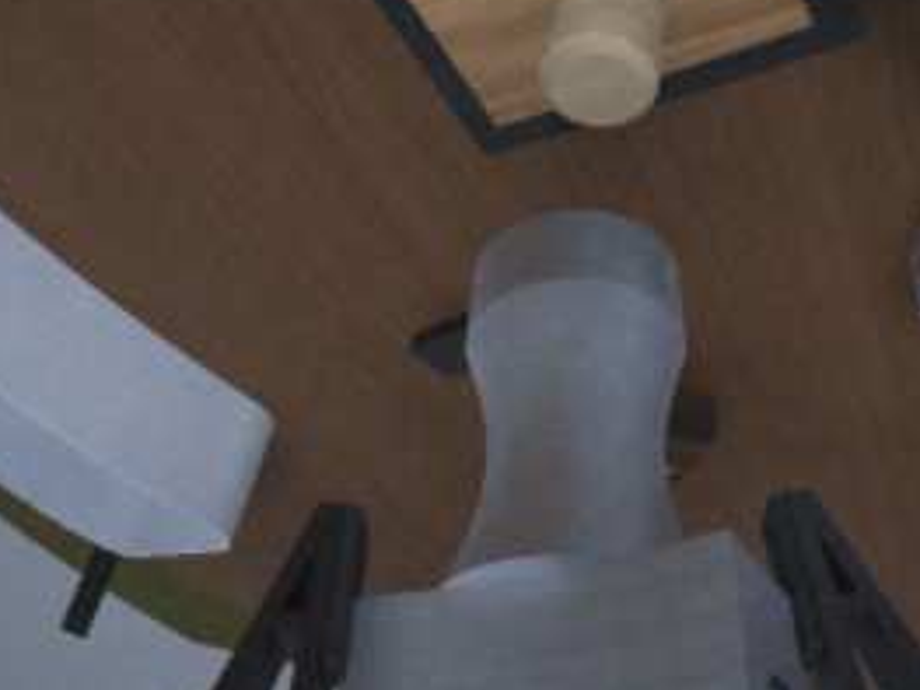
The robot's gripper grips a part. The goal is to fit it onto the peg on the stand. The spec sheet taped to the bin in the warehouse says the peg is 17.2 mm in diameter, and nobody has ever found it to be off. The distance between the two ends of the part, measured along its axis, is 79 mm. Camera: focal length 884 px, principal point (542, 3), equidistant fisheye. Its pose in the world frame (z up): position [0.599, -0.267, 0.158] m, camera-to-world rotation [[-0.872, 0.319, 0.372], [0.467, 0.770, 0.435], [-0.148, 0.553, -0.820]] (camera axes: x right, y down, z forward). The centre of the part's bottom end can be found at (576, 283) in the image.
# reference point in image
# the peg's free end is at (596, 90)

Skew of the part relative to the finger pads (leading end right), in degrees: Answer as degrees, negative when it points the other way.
3
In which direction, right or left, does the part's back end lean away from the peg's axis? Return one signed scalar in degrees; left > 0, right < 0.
-6
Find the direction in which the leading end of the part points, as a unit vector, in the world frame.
[0.16, 0.04, -0.99]
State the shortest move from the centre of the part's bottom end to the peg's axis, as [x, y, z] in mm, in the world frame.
[-6.6, -12.8, 0.0]
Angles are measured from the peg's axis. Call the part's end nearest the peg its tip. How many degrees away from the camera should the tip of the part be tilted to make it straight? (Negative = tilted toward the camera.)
-7°
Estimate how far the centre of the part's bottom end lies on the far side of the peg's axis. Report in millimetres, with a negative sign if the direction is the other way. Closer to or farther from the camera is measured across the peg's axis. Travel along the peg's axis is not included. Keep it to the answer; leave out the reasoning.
14
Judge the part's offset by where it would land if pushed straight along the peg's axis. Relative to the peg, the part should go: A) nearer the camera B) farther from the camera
A
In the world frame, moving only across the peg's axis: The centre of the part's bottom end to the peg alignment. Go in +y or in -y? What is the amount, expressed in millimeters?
13 mm -y
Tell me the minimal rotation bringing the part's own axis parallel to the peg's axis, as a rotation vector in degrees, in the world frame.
[-2, 9, 0]
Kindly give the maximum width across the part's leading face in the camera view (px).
202
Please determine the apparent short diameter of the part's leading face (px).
140
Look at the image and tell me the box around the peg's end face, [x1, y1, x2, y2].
[549, 51, 644, 125]
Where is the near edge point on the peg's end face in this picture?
(602, 52)
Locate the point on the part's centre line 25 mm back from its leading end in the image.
(575, 439)
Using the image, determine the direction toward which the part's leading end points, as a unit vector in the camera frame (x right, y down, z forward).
[0.03, -0.46, 0.89]
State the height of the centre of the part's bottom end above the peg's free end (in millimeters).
23
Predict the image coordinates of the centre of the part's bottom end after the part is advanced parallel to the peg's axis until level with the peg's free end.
(594, 163)
